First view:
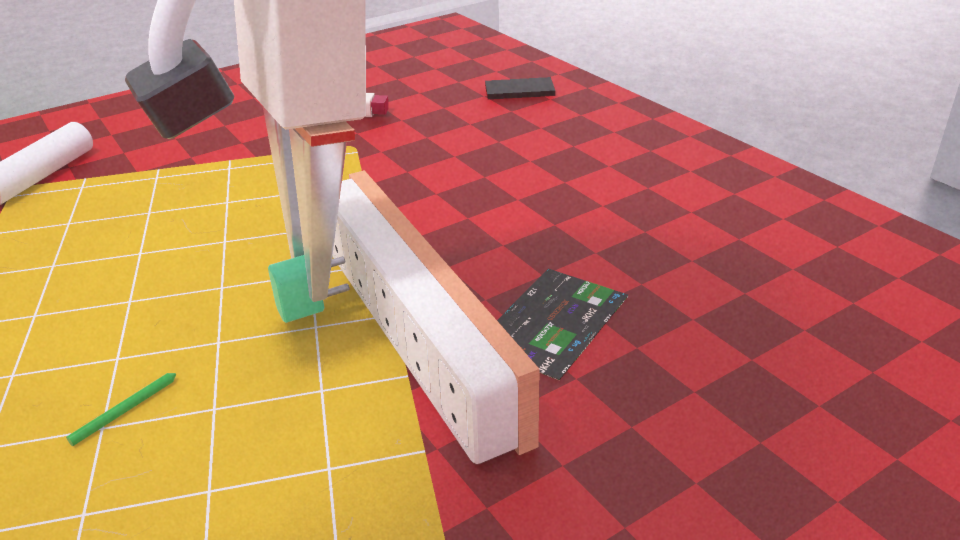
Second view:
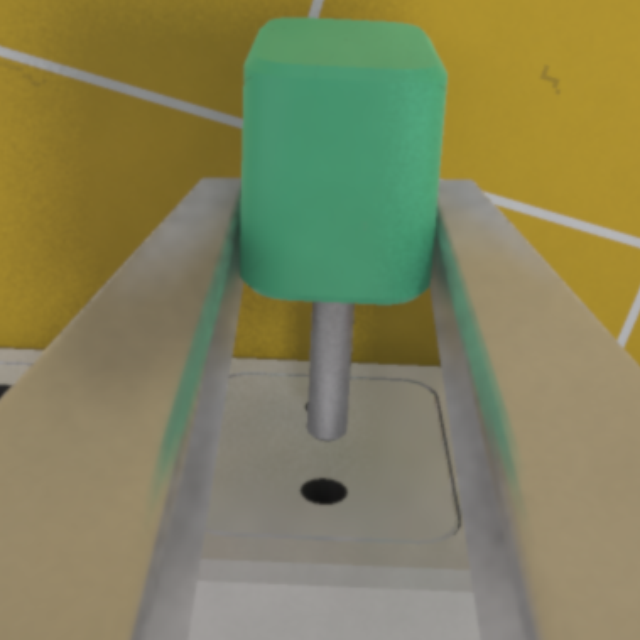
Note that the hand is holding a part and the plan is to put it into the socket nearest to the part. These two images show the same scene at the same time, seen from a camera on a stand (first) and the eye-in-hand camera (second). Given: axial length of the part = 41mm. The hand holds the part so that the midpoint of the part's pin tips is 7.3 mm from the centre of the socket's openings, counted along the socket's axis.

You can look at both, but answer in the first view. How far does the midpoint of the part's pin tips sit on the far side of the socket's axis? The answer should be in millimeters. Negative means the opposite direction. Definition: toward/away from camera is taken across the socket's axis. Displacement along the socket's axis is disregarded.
0.0
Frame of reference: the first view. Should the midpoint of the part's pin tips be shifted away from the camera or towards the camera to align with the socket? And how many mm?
0.0 mm
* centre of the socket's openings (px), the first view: (358, 269)
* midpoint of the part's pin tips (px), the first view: (346, 273)
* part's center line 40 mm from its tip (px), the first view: (278, 293)
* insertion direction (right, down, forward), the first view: [0.89, -0.28, 0.36]
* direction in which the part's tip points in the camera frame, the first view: [0.89, -0.28, 0.35]
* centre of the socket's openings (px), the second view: (324, 446)
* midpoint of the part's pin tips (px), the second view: (327, 392)
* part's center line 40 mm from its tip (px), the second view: (344, 53)
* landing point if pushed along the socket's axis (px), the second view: (324, 446)
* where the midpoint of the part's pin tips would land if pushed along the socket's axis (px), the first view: (358, 269)
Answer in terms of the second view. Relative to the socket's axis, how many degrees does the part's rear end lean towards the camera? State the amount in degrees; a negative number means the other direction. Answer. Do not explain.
0
